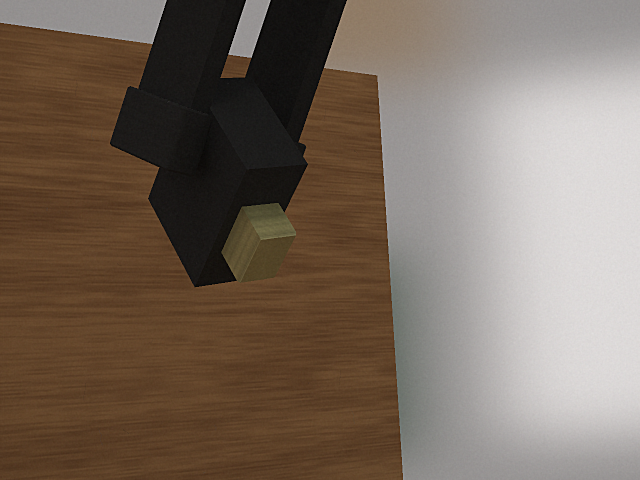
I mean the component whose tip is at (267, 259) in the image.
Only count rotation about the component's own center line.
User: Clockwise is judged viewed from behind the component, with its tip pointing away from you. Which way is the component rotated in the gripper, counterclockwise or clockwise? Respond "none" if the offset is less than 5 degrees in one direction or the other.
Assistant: Clockwise
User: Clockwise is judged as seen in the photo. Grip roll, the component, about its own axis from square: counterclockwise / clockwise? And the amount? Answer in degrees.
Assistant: Counterclockwise, 20 degrees
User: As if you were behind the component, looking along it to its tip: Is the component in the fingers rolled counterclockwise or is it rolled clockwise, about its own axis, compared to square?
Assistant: Clockwise
